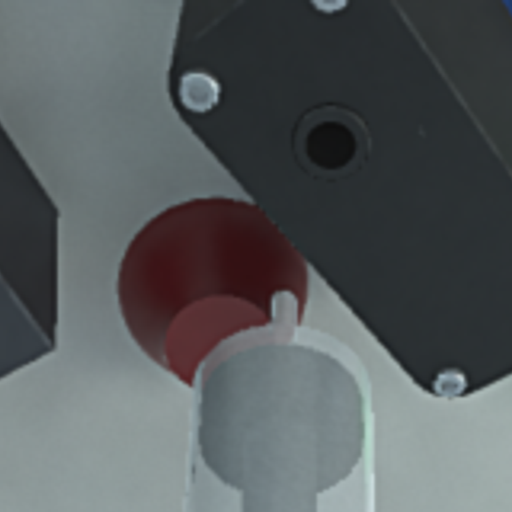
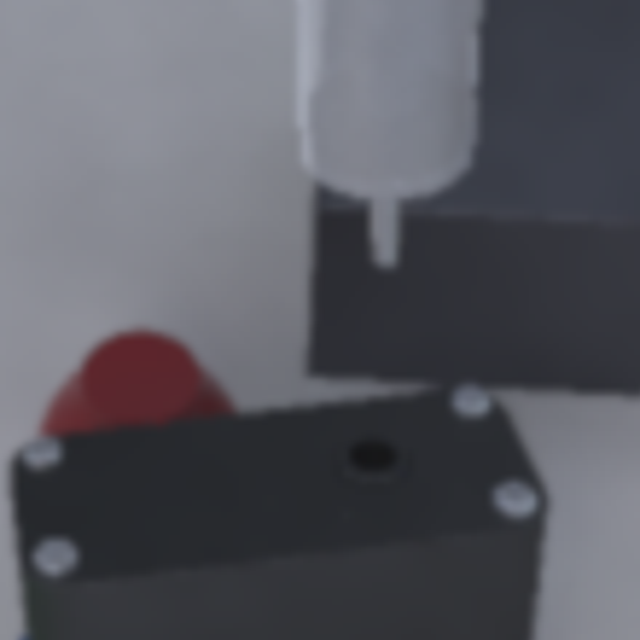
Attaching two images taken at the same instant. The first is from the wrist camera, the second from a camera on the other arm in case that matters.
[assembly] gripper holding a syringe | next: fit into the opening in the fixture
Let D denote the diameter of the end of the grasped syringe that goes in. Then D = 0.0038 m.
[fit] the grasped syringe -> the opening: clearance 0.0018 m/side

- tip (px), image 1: (284, 301)
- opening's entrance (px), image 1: (330, 145)
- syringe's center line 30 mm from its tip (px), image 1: (280, 469)
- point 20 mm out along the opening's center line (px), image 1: (323, 236)
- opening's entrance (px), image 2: (373, 455)
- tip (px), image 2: (385, 258)
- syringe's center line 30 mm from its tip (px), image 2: (387, 70)
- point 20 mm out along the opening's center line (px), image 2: (377, 346)
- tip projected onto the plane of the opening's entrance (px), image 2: (378, 435)
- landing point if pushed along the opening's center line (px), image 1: (299, 152)
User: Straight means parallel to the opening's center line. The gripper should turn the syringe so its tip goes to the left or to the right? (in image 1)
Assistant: So the tip goes to the right.
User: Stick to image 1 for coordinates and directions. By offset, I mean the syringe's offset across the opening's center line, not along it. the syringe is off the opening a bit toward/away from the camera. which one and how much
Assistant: away, 1.5 mm
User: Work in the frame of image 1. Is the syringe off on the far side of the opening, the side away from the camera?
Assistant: Yes
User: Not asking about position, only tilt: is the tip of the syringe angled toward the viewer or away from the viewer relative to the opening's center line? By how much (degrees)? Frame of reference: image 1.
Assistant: 0°
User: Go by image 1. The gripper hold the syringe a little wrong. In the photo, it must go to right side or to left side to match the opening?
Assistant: Right side
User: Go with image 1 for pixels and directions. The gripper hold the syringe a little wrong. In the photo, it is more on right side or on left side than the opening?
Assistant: Left side
